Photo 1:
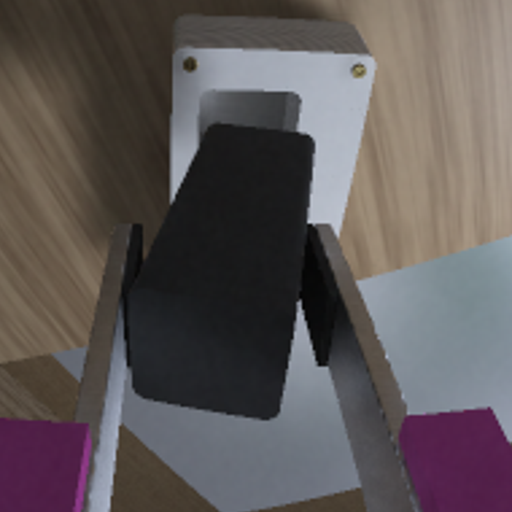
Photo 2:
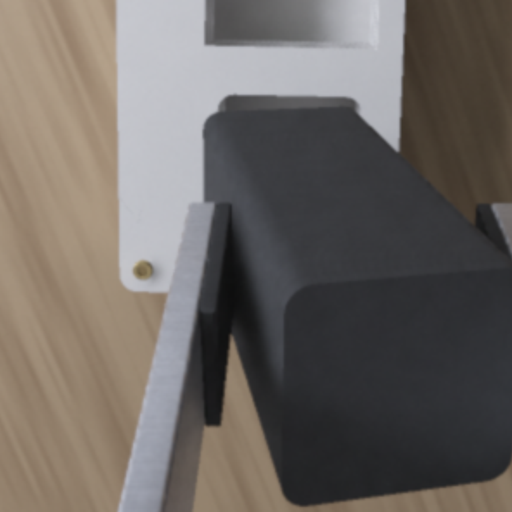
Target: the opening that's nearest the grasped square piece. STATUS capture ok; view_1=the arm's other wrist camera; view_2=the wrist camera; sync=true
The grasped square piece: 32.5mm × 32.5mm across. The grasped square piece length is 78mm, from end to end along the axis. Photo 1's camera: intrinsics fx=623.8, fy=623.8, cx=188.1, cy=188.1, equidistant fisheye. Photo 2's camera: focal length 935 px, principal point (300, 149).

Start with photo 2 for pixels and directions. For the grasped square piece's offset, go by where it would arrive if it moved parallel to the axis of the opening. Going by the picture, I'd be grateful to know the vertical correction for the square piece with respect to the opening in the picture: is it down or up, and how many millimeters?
Down, 0.7 mm
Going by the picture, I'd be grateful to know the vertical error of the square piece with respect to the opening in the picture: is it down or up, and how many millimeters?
Up, 0.7 mm
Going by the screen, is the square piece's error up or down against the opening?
The error is up on the screen.
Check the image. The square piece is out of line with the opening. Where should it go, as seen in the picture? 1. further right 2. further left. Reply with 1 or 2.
1
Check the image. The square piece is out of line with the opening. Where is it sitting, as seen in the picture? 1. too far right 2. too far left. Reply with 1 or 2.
2
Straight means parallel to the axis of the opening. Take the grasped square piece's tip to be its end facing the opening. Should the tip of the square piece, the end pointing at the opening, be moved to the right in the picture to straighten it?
Yes
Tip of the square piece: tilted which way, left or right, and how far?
13° to the left
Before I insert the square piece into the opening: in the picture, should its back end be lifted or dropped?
Lifted
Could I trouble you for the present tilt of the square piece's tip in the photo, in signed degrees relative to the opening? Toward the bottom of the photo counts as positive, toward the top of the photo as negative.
-8°
